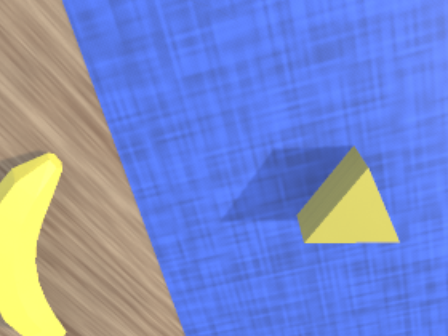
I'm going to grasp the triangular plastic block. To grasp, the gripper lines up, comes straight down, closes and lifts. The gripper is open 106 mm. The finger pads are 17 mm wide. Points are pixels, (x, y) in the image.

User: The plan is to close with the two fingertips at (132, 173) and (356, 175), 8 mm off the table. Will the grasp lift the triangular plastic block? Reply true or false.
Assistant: false
